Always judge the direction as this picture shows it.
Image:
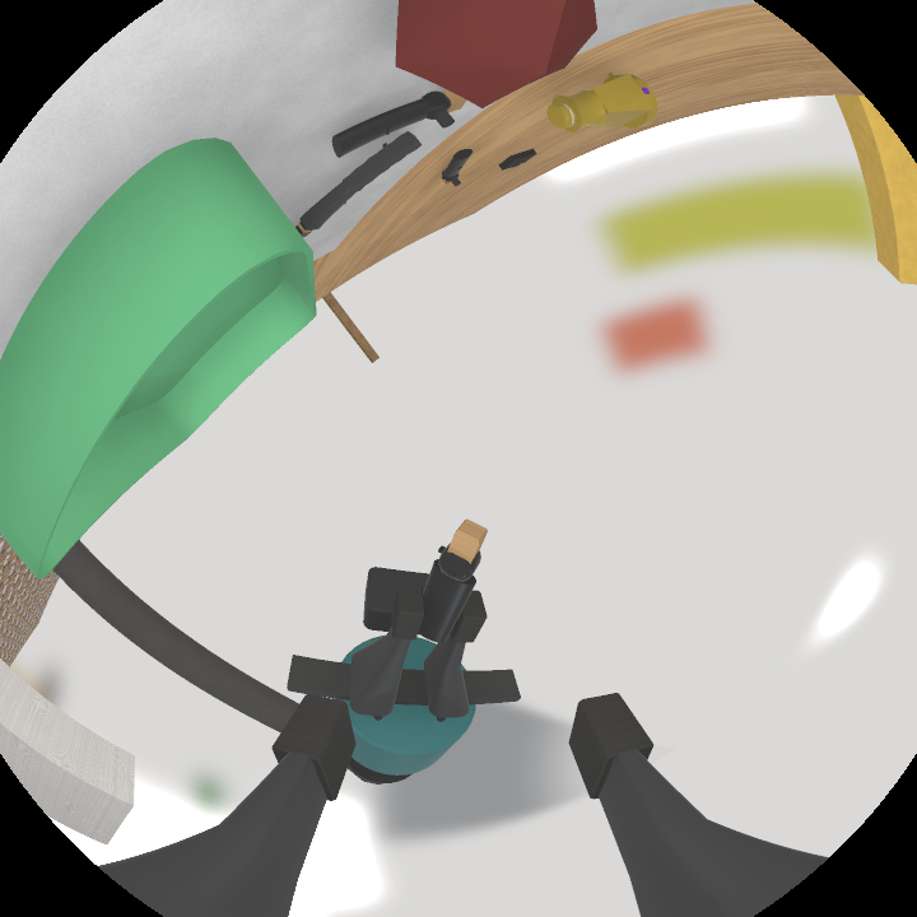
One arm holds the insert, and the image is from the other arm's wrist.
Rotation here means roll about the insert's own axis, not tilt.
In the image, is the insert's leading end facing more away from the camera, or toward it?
Toward
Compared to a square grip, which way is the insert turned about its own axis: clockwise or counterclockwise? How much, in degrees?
Clockwise, 32 deg
